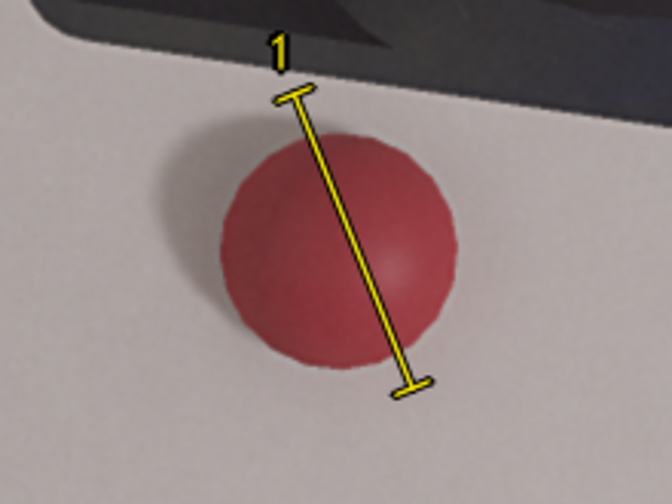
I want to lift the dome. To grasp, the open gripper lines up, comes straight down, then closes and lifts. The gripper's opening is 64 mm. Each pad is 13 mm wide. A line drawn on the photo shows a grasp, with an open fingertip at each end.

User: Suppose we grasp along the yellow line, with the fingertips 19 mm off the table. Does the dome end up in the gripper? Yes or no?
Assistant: No
